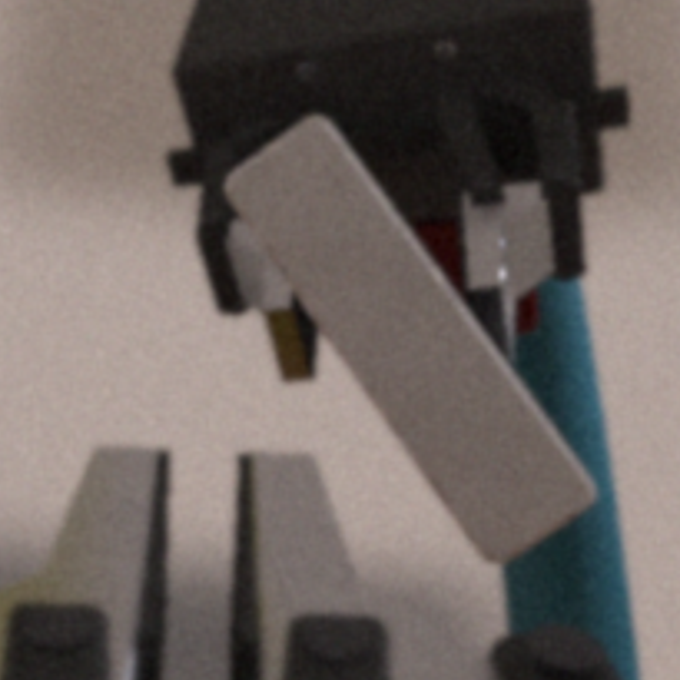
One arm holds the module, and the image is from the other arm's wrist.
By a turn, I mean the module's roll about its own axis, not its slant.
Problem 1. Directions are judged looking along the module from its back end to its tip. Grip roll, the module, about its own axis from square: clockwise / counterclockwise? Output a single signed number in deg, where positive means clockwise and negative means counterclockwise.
29
